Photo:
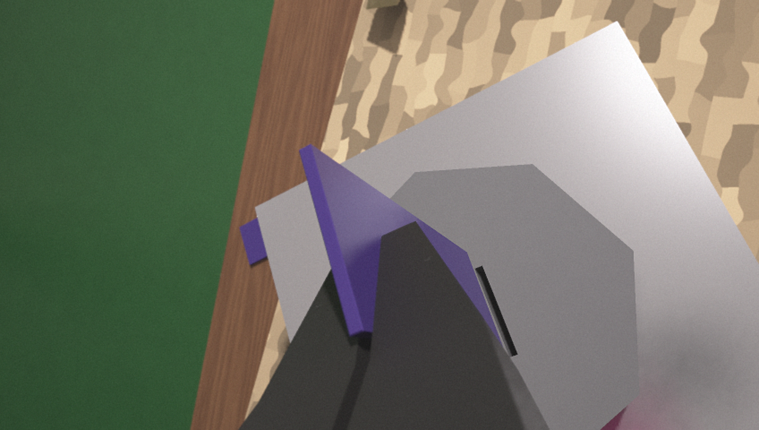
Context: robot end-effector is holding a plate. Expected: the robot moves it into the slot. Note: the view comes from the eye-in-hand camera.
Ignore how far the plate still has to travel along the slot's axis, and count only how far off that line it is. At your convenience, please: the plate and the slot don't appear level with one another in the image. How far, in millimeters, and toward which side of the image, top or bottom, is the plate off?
Toward the top, 2 mm
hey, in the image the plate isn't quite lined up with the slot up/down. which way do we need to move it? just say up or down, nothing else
down
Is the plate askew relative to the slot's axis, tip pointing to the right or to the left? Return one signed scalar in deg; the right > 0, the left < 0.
+1
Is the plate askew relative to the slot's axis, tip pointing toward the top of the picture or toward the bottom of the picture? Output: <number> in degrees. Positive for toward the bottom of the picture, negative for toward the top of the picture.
+3
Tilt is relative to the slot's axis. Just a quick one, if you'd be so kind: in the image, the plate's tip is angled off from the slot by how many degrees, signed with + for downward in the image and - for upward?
+3°
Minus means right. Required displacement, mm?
1 mm
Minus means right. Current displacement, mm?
-1 mm
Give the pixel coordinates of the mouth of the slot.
(495, 310)
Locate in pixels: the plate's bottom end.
(481, 301)
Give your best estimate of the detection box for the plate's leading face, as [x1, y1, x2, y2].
[460, 252, 504, 353]
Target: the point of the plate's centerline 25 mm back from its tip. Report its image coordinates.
(457, 290)
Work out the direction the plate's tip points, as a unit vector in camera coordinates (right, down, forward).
[0.42, 0.25, 0.87]
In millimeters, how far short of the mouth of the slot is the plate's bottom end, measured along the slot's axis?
Unclear from nearly end-on: about 22 to 42 mm. A side view would help.
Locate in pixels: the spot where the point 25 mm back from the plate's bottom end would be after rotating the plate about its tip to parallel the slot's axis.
(459, 295)
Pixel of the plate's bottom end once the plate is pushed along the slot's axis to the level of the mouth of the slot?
(499, 305)
